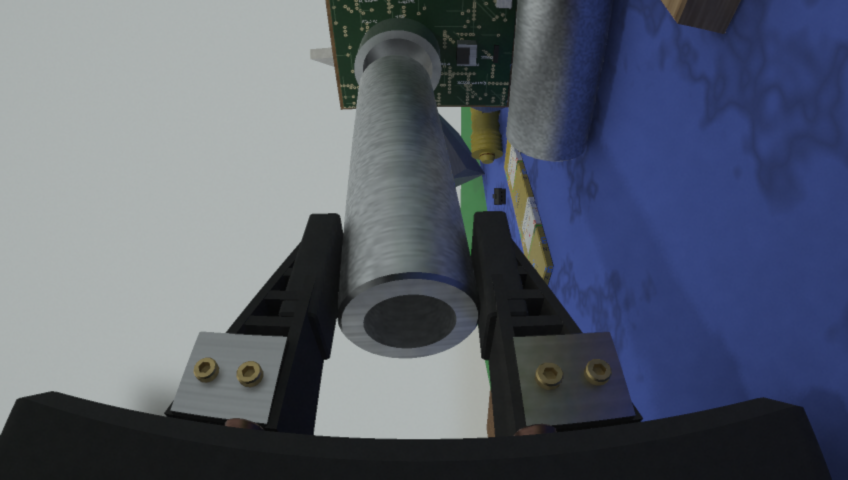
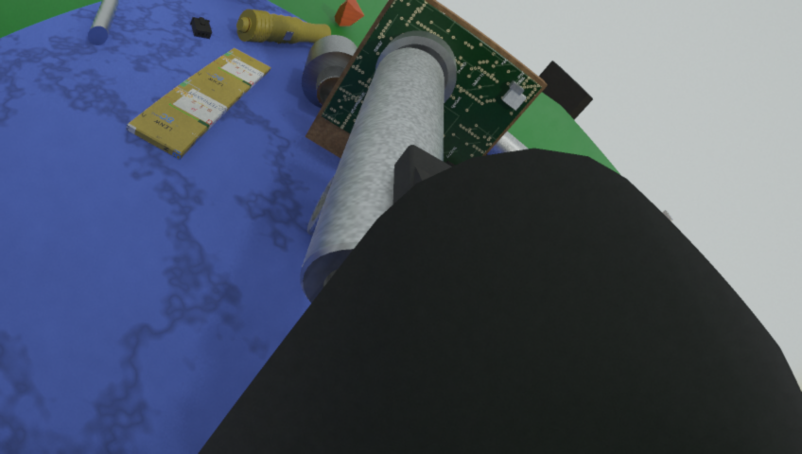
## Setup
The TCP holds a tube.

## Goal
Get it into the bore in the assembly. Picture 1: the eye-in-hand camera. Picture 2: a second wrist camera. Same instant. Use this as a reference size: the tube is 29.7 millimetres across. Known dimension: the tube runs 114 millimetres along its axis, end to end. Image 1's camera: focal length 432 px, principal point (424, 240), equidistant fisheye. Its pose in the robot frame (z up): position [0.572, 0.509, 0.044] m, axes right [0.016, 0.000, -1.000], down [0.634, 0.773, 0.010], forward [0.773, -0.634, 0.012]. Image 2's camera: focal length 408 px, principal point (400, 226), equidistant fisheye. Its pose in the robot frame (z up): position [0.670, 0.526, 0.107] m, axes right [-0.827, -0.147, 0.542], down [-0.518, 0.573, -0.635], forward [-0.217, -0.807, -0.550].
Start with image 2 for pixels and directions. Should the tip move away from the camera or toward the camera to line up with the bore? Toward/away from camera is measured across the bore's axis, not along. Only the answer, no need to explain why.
away
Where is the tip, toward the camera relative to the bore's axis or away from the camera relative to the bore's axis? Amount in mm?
toward, 0.9 mm
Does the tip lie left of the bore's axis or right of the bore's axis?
left
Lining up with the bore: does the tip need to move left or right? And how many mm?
right, 1.8 mm
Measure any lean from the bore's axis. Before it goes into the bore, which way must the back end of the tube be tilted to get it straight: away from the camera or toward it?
The back end must be tilted 6° toward the camera.
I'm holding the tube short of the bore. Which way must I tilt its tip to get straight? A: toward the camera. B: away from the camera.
B
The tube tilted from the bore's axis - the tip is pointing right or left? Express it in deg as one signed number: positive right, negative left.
-3
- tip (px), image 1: (395, 88)
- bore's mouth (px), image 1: (397, 70)
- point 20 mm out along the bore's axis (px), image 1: (395, 92)
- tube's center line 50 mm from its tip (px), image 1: (398, 152)
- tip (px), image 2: (409, 80)
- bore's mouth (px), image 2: (415, 75)
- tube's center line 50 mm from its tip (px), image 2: (397, 137)
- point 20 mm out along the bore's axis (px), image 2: (411, 87)
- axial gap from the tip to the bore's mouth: 13.2 mm
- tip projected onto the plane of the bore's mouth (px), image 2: (412, 72)
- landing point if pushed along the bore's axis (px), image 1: (396, 74)
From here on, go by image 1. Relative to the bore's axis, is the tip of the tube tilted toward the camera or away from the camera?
away
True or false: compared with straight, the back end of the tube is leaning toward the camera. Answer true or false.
true
